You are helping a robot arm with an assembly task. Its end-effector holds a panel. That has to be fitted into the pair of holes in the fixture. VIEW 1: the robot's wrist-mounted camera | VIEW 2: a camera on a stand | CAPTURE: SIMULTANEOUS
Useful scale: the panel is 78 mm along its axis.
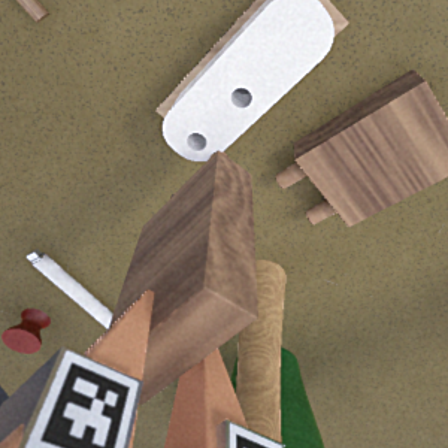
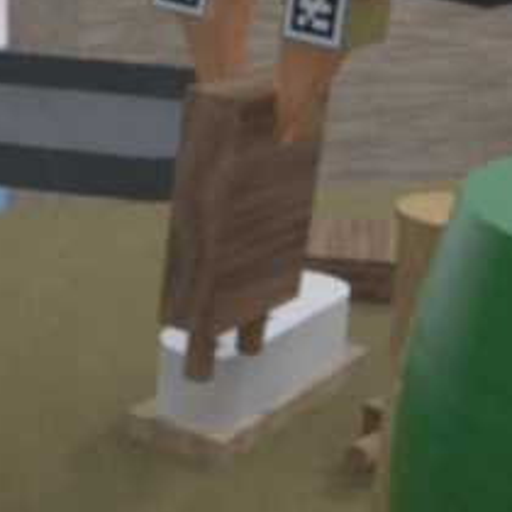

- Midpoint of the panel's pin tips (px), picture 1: (199, 179)
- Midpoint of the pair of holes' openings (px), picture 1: (218, 120)
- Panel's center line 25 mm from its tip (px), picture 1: (192, 216)
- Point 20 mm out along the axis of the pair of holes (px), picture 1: (210, 144)
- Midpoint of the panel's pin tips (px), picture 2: (223, 363)
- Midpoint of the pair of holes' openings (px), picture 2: (237, 330)
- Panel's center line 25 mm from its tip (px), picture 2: (235, 276)
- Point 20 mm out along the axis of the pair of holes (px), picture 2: (240, 264)
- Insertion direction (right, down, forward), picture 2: [-0.04, 0.95, 0.31]
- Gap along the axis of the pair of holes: 2 mm
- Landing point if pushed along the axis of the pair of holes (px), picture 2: (223, 368)
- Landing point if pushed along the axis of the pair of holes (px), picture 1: (199, 177)

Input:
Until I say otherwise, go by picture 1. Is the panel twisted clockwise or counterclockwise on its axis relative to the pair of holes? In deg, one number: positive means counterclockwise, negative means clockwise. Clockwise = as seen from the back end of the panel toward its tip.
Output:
1

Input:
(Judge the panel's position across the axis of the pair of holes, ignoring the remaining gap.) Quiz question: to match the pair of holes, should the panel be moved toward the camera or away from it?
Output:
Toward it

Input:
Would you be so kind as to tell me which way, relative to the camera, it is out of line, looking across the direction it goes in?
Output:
Away from the camera

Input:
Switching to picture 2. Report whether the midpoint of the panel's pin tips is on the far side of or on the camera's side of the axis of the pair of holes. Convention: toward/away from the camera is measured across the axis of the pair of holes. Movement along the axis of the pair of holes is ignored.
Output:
Camera's side

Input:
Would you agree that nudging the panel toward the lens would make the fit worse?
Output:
Yes
